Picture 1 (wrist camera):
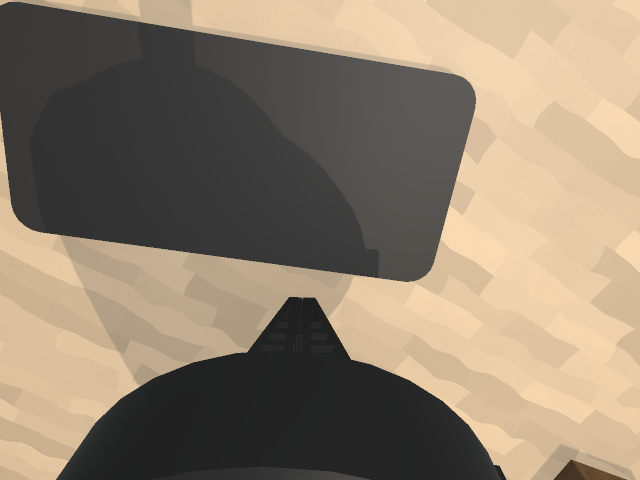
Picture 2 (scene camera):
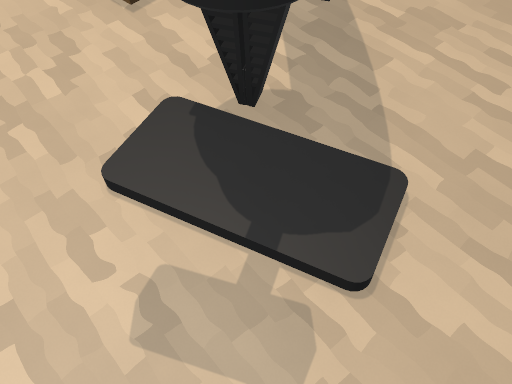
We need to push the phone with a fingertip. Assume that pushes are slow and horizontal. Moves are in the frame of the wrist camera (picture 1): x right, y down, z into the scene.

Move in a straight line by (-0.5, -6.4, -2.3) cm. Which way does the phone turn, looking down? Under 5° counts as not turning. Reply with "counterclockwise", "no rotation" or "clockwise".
counterclockwise
